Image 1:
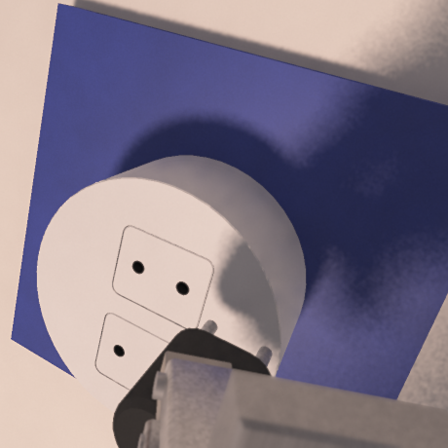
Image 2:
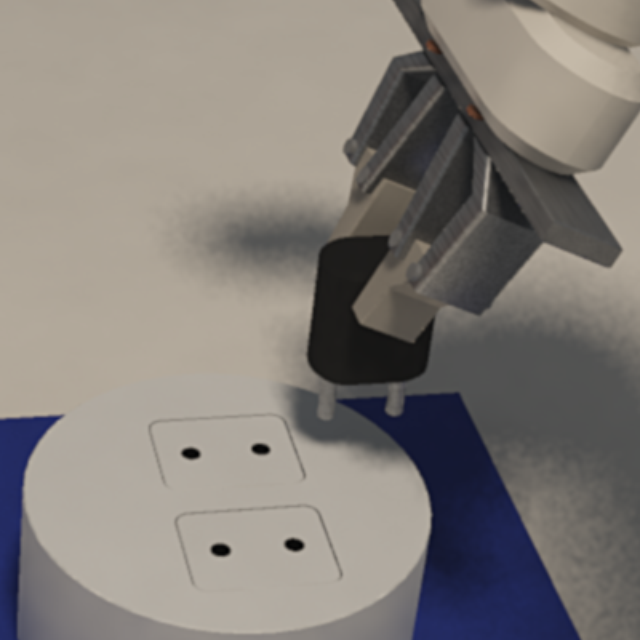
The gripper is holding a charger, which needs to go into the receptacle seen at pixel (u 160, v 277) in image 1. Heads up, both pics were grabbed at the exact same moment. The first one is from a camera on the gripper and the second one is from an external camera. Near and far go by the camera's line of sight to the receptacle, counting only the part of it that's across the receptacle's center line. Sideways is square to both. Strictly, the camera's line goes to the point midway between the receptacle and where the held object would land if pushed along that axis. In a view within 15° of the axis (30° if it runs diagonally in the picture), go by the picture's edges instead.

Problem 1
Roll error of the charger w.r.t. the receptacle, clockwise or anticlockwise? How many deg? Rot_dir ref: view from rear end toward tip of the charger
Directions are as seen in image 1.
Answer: 0°

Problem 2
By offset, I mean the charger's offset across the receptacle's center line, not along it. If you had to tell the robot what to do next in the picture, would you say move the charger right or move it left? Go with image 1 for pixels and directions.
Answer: I'd say move it left.

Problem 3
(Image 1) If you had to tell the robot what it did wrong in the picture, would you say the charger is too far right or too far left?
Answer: I'd say it's too far right.
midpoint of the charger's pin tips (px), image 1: (238, 338)
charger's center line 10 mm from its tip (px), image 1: (228, 355)
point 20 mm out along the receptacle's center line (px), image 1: (132, 302)
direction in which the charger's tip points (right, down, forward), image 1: [0.41, -0.19, 0.89]
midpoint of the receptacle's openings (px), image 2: (226, 451)
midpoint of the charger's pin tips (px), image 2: (359, 414)
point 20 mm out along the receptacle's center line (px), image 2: (232, 390)
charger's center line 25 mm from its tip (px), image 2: (370, 337)
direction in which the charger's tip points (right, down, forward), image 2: [-0.08, 0.86, 0.51]
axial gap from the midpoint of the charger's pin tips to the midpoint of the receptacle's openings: 0.0105 m
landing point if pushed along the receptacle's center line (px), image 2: (355, 445)
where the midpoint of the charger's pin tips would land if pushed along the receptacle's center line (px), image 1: (247, 322)
